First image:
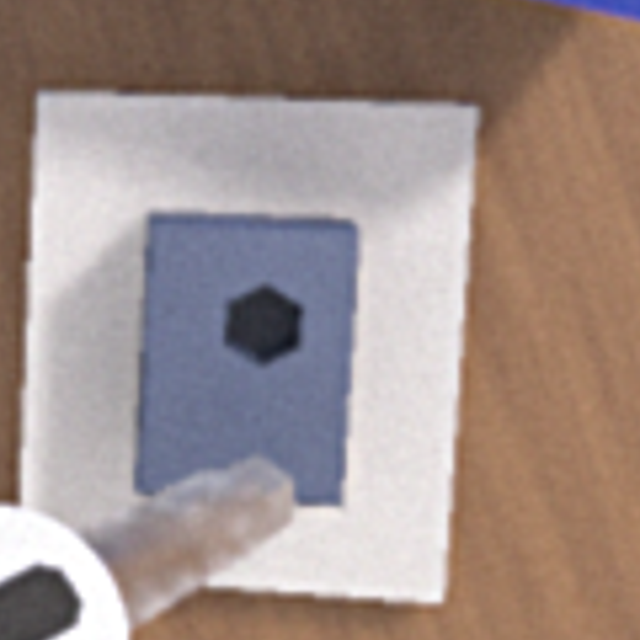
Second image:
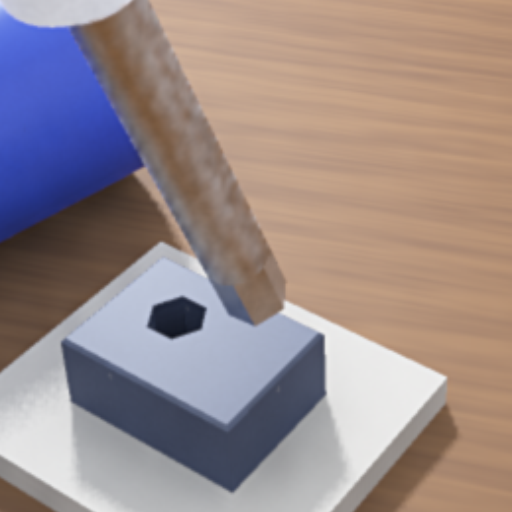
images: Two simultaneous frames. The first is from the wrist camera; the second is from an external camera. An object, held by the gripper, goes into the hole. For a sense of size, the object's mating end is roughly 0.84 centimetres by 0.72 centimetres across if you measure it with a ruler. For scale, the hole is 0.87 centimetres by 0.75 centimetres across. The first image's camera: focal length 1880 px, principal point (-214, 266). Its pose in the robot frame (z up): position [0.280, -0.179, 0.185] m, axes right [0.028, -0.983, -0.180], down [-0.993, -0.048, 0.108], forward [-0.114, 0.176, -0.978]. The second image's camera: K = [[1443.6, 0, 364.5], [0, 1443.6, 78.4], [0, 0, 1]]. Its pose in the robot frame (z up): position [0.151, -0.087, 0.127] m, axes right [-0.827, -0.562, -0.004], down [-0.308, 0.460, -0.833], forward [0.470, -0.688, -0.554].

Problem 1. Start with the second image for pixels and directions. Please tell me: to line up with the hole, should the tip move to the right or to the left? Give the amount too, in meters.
0.0108 m left
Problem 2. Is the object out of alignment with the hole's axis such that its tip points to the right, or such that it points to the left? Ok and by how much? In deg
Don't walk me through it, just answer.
15° right
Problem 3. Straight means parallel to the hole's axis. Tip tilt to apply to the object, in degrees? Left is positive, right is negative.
+15°
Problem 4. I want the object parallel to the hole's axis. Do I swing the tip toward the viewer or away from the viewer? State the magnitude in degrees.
13° toward
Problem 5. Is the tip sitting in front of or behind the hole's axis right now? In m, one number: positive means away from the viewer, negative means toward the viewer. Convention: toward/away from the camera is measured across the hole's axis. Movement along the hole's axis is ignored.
-0.0105
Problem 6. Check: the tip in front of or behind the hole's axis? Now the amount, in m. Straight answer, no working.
0.0105 m in front
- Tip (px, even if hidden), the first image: (256, 496)
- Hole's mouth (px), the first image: (263, 325)
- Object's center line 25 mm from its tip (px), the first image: (174, 541)
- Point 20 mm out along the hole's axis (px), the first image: (278, 356)
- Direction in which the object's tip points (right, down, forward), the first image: [0.50, -0.04, 0.87]
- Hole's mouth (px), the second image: (177, 317)
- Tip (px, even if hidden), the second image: (258, 300)
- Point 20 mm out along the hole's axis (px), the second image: (165, 201)
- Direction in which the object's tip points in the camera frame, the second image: [0.22, 0.64, 0.73]
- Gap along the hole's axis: 0.0111 m
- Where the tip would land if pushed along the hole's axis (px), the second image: (262, 363)
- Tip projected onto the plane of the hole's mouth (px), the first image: (249, 471)
